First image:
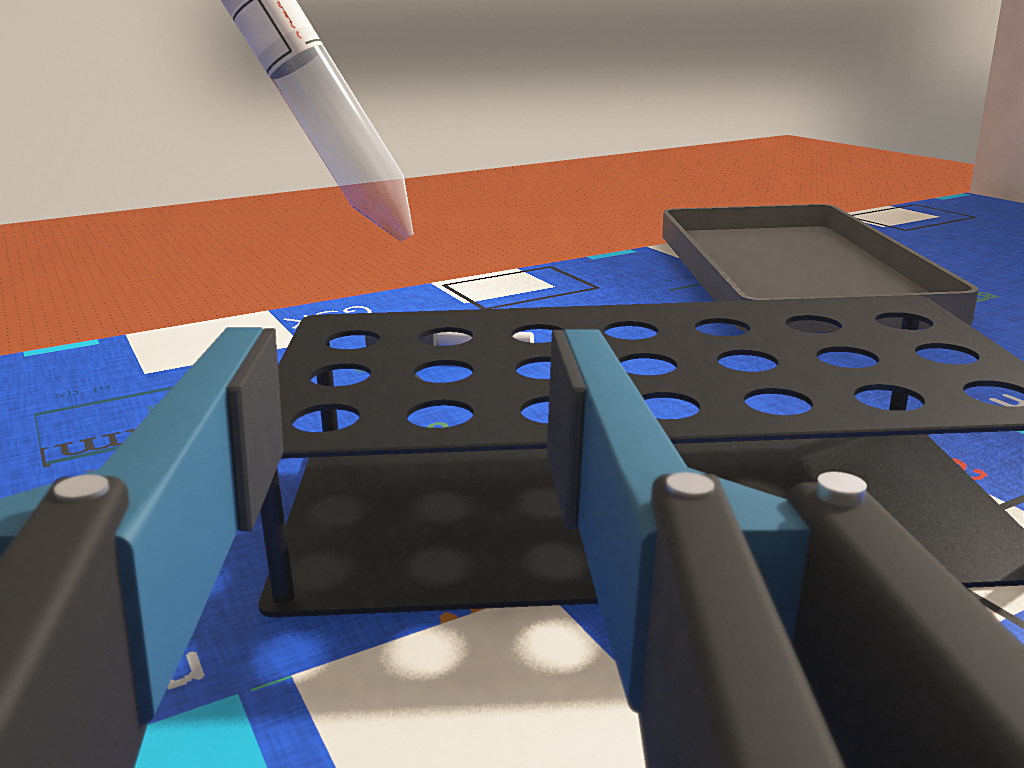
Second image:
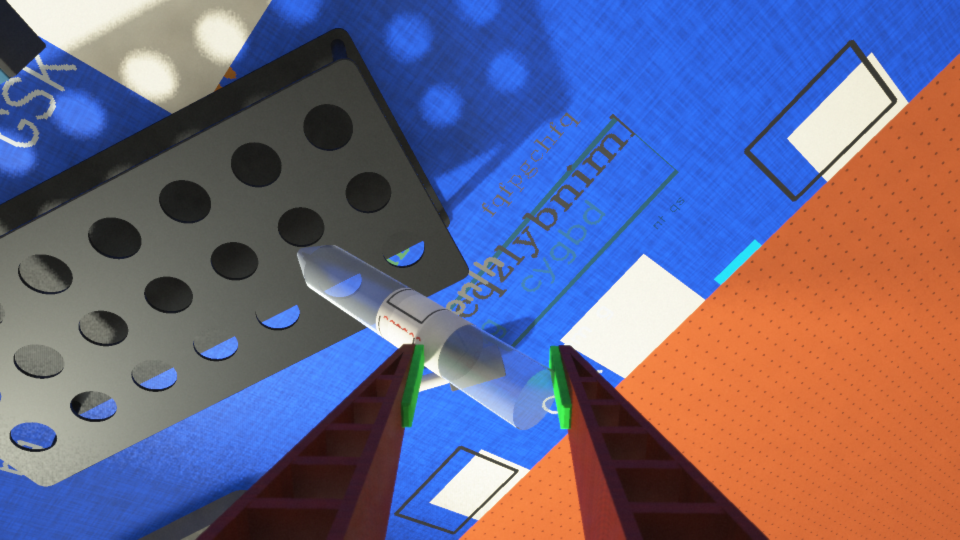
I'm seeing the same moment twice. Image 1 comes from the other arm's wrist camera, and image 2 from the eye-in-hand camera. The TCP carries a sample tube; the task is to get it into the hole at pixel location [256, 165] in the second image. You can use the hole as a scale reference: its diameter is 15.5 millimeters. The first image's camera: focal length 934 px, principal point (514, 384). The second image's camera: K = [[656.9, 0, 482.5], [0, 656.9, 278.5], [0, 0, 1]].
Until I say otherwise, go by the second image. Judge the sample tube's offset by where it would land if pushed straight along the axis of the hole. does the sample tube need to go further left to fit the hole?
yes
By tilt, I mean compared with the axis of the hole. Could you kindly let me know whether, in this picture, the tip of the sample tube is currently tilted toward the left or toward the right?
The tip is tilted toward the left.
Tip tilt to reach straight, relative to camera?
10.5° toward the camera.
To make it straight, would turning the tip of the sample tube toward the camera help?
Yes
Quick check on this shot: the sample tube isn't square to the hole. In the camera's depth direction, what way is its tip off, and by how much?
Away from the camera, 10.5°
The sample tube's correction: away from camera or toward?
Toward the camera.
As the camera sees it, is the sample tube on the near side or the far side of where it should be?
the far side
